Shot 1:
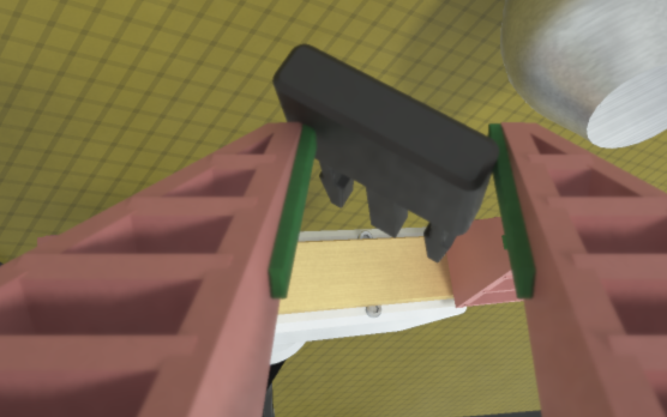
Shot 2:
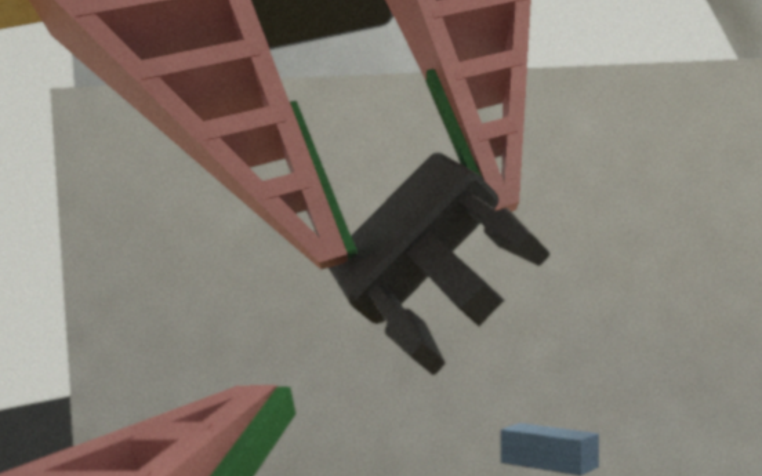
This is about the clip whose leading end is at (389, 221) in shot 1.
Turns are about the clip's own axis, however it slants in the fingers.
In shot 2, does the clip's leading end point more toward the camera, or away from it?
Toward
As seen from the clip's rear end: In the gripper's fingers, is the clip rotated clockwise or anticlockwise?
Clockwise
